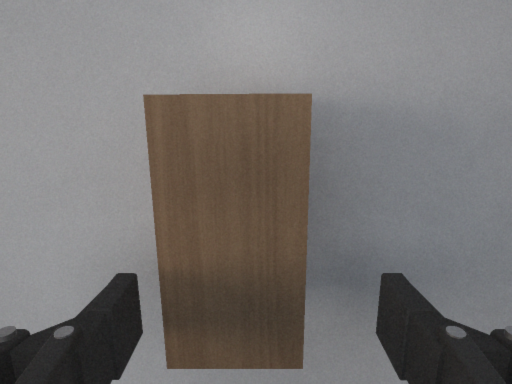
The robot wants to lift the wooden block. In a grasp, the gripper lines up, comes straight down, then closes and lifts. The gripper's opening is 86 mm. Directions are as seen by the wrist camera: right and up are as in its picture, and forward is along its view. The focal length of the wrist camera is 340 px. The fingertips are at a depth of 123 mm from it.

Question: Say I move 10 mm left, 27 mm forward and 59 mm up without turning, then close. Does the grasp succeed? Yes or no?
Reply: Yes

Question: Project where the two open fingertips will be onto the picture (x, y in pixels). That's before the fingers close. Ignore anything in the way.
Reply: (138, 151) and (333, 150)
